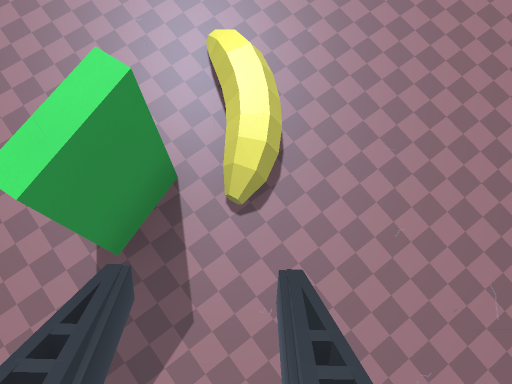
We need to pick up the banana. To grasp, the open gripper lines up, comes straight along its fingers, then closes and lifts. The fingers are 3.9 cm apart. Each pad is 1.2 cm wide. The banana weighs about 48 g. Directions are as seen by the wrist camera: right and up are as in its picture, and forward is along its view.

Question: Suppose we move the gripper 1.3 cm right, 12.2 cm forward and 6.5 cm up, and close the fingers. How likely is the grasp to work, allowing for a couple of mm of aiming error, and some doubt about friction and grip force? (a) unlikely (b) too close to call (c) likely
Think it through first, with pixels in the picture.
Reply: Open fingertips: [219, 119] and [288, 122]
Their height above the table: 1.0 cm
Way in: clear.
The fingers overlap it by 2.6 cm from their tips.
Width at the pads: 3.1 cm
Once gripped, the pads press on it head-on.
Weight: about 48 g
Center of mass: [246, 104]
The pads can hold that.
Answer: c

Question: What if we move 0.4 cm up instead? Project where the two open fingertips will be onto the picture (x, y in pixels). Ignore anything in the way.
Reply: [133, 267] and [277, 271]

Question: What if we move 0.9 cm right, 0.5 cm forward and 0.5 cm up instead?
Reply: [169, 259] and [306, 263]

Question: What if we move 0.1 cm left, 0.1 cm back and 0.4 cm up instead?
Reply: [129, 269] and [274, 273]

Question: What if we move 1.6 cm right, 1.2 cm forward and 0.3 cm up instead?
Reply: [198, 263] and [328, 267]
